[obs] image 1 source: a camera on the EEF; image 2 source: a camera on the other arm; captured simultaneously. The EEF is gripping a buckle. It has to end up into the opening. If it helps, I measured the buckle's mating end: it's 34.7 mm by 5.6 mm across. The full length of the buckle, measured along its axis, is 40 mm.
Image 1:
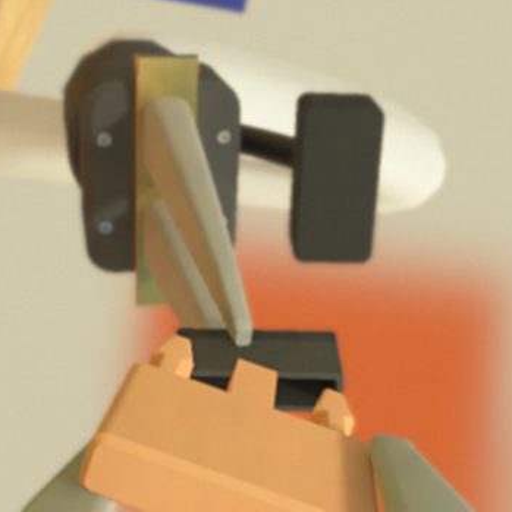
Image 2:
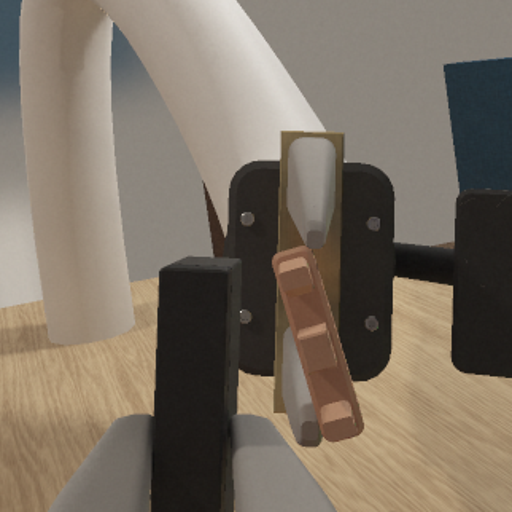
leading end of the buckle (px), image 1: (252, 378)
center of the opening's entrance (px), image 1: (253, 391)
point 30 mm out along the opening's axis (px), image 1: (248, 467)
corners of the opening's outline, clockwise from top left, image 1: (169, 375), (337, 378), (337, 407), (169, 403)
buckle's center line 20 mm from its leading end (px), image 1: (242, 435)
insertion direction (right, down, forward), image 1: [0.03, -0.17, 0.98]
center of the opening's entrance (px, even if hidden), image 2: (209, 383)
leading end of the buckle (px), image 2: (317, 353)
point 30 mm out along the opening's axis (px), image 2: (226, 350)
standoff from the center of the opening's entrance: 29.8 mm
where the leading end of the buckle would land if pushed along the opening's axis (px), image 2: (318, 386)
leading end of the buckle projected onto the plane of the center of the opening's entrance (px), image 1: (256, 316)
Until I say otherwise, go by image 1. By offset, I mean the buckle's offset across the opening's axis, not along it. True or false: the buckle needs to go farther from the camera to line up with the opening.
True
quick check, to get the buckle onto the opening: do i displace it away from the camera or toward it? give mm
away from the camera, 16.6 mm
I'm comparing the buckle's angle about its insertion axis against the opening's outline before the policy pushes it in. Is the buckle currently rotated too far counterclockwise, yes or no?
No.
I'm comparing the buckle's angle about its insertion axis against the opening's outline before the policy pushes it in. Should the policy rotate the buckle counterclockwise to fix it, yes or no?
Yes.
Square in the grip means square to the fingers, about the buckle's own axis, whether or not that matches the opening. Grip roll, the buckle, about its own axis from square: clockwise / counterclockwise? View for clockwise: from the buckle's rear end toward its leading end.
clockwise
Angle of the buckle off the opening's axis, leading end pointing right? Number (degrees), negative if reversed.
3
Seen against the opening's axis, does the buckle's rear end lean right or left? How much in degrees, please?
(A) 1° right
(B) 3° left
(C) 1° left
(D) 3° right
B
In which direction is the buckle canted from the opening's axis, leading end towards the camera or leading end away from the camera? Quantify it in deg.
1° away
